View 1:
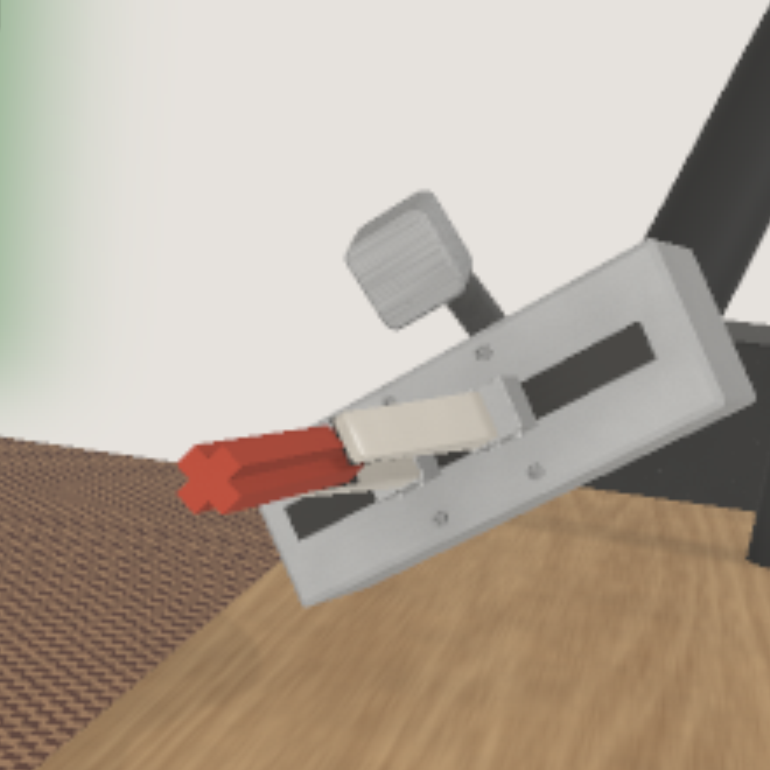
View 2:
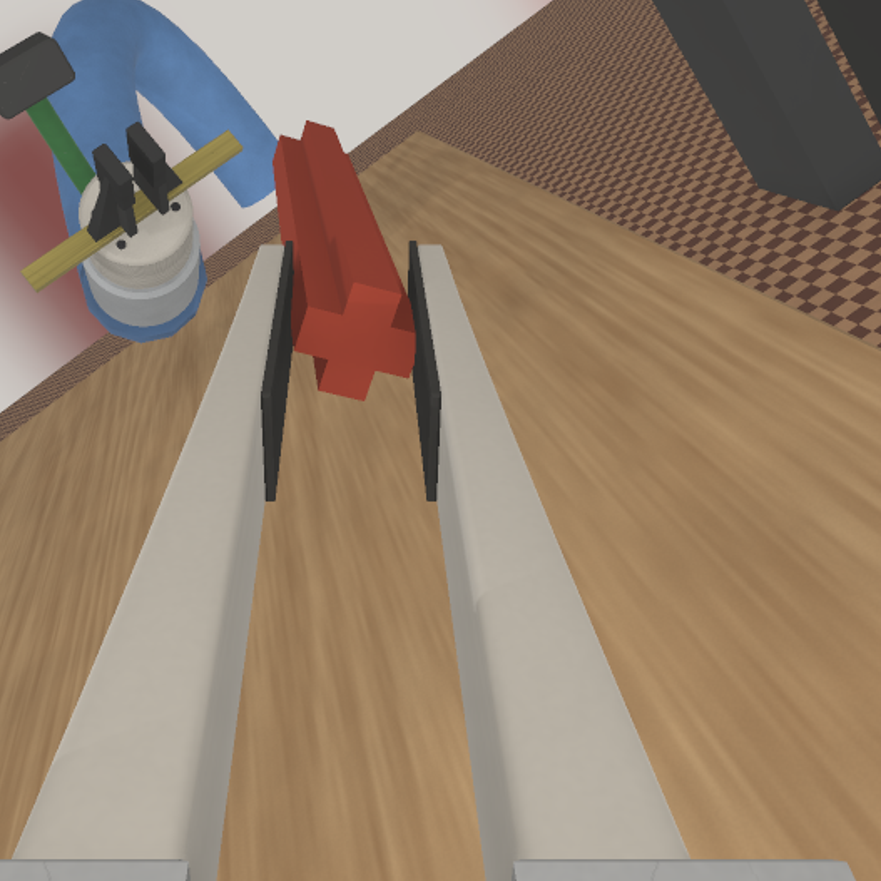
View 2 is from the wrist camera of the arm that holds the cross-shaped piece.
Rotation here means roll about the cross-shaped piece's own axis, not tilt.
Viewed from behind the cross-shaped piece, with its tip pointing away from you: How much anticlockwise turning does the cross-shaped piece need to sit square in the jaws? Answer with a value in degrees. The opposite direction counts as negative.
17.3

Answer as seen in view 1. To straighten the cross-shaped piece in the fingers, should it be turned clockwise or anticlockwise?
clockwise
